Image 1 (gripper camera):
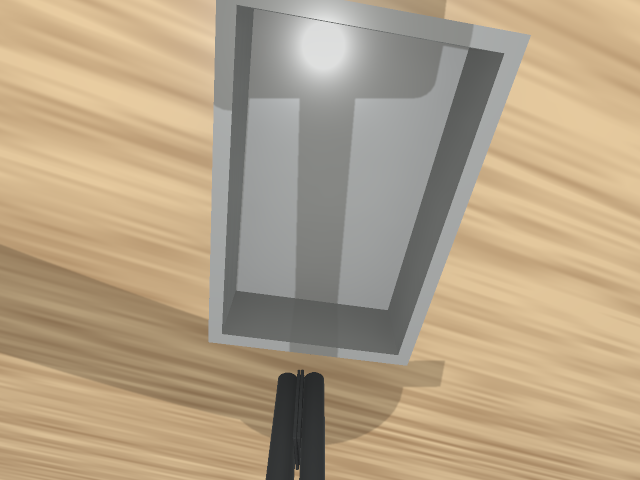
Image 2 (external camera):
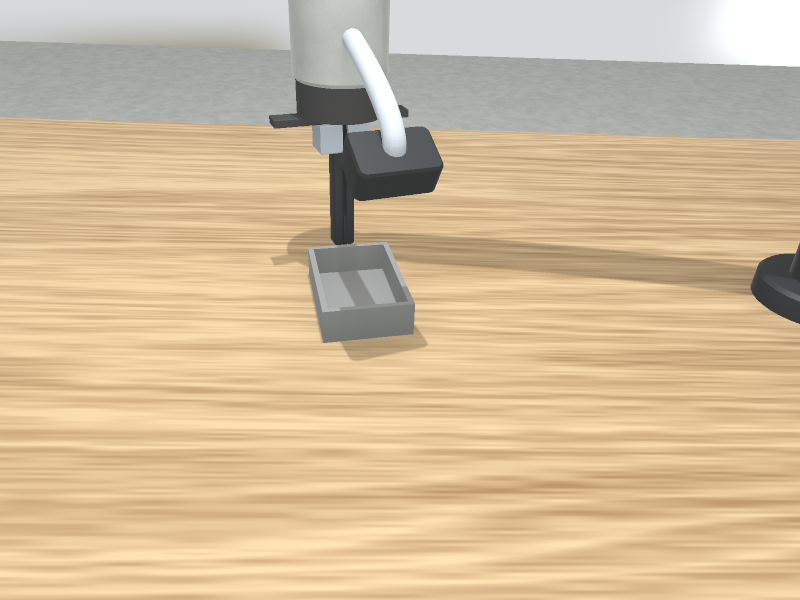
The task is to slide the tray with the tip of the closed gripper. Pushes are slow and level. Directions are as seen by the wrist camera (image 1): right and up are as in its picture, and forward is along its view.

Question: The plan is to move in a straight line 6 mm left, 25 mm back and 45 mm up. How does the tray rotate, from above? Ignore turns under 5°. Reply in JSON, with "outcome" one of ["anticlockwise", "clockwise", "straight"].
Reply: {"outcome": "clockwise"}

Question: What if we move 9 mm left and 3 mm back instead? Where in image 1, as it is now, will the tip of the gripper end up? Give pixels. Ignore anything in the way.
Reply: [276, 388]

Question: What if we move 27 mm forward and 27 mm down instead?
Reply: [304, 424]
